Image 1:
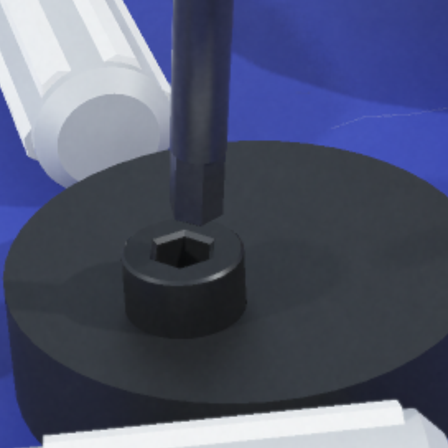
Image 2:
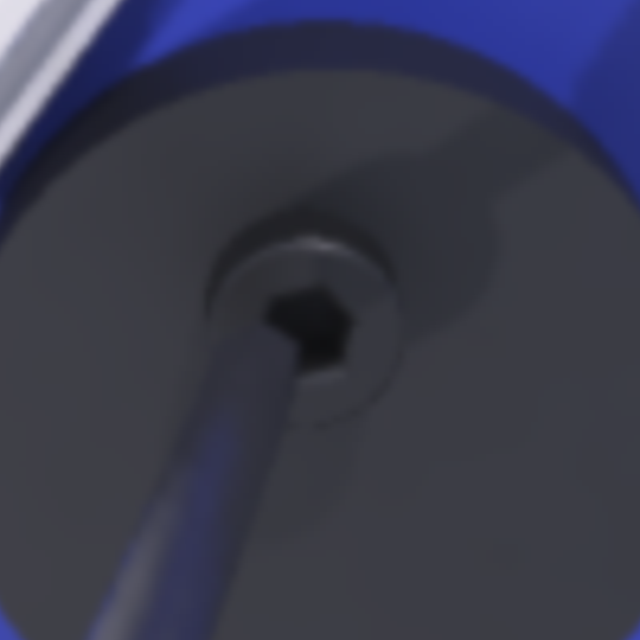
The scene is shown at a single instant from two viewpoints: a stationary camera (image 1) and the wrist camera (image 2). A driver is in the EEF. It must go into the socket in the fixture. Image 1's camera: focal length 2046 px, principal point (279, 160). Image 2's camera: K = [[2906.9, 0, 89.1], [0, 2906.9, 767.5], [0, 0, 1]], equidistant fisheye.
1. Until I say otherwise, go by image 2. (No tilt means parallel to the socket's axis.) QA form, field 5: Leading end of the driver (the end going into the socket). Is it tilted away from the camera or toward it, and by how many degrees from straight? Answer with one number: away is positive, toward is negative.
3°
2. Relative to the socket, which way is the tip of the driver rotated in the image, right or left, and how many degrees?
Right, 8 degrees
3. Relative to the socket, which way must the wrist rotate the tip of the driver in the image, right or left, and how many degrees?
Left, 8 degrees
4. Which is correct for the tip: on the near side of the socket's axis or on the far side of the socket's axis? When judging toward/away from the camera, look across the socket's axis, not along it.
near side
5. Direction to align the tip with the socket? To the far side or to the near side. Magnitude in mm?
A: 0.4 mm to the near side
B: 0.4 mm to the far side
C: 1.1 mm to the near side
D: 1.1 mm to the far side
D
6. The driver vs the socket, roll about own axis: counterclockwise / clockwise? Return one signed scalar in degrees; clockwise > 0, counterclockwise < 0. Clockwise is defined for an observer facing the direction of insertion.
-14
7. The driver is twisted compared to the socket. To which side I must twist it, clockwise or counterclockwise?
Clockwise
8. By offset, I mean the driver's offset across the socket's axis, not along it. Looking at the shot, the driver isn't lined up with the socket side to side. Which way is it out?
Left
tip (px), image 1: (196, 210)
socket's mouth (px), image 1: (182, 248)
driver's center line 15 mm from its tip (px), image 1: (199, 113)
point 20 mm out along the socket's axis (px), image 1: (174, 110)
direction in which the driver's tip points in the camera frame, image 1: [-0.05, 0.79, 0.61]
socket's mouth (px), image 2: (306, 336)
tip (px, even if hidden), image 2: (259, 362)
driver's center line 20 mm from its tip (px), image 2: (224, 452)
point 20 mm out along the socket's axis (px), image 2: (318, 431)
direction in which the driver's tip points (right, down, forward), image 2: [0.18, -0.44, 0.88]
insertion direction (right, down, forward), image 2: [0.02, -0.48, 0.88]
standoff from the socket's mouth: 7.6 mm
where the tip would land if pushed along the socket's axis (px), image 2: (256, 328)
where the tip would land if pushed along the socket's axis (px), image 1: (198, 262)
